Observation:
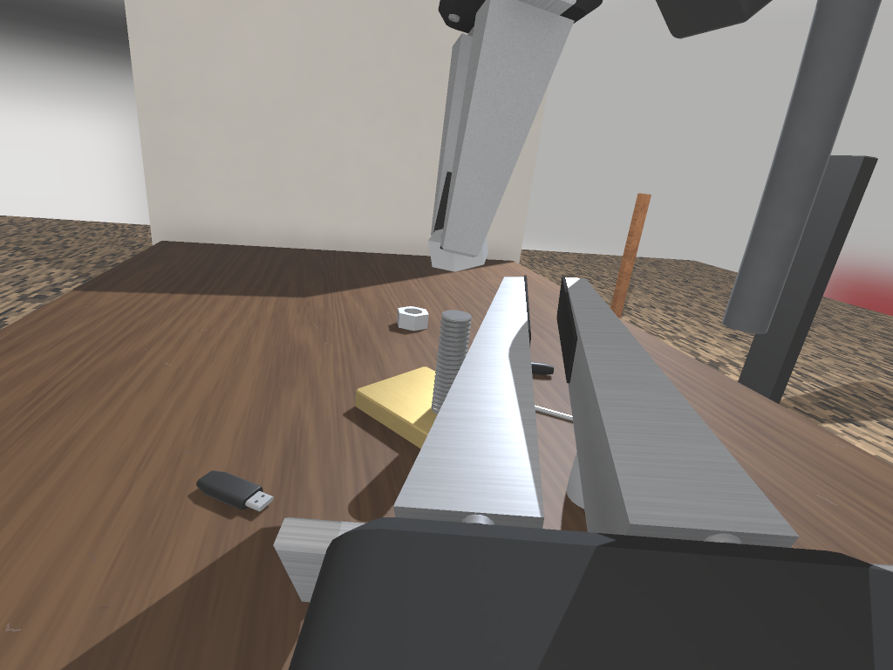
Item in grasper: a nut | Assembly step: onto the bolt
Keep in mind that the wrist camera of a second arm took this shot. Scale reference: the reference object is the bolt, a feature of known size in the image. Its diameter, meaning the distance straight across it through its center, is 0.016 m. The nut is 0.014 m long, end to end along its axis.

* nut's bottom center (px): (460, 260)
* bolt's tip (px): (456, 314)
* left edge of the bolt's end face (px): (442, 312)
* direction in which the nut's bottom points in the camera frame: [0.14, 0.86, 0.50]
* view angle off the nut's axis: 69°
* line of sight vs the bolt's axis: 73°
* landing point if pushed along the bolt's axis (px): (454, 311)
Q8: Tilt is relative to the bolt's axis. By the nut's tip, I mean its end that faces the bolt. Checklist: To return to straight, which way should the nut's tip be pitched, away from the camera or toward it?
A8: The tip should be pitched 11° toward the camera.
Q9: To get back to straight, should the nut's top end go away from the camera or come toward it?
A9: Away
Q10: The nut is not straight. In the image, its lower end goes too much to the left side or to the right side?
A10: right
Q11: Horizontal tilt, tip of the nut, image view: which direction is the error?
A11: Right
